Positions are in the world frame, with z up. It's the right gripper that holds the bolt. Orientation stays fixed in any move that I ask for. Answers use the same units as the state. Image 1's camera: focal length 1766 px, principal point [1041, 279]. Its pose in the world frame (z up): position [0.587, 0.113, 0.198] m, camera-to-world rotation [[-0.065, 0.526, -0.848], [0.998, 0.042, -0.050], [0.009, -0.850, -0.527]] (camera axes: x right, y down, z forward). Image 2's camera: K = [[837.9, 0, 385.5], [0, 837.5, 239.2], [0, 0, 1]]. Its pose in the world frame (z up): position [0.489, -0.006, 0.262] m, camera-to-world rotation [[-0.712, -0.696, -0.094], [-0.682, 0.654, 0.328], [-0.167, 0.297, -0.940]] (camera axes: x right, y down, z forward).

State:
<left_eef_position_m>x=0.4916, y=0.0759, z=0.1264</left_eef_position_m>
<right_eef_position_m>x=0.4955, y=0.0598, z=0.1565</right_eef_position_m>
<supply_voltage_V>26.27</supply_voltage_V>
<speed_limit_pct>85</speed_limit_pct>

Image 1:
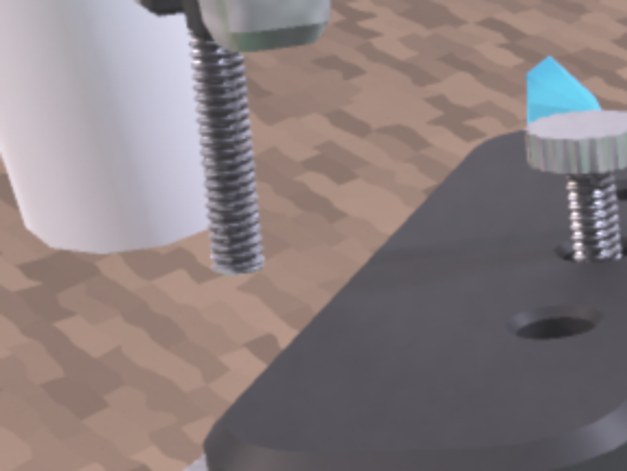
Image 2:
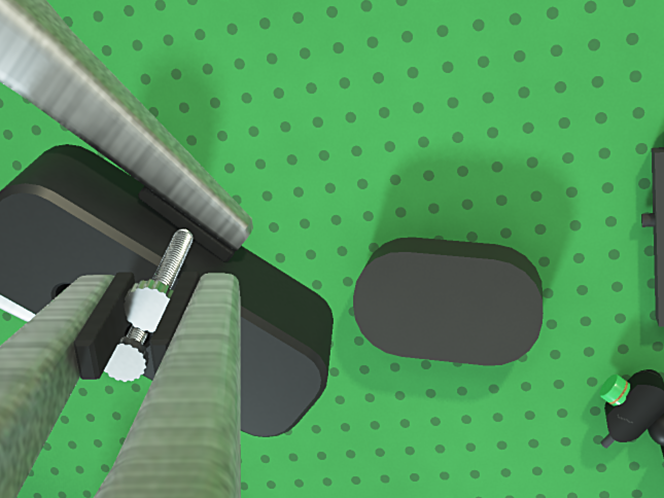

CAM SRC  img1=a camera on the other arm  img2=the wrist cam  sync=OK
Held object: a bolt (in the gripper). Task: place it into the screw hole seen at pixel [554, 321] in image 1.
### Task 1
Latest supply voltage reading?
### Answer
26.27 V
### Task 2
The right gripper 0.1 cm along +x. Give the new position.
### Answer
x=0.4965, y=0.0598, z=0.1565
